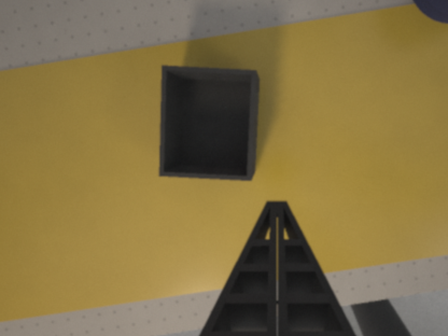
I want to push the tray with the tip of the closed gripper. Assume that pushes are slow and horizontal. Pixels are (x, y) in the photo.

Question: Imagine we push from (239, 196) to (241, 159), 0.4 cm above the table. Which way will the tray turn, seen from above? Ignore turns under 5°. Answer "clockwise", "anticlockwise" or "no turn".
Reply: anticlockwise
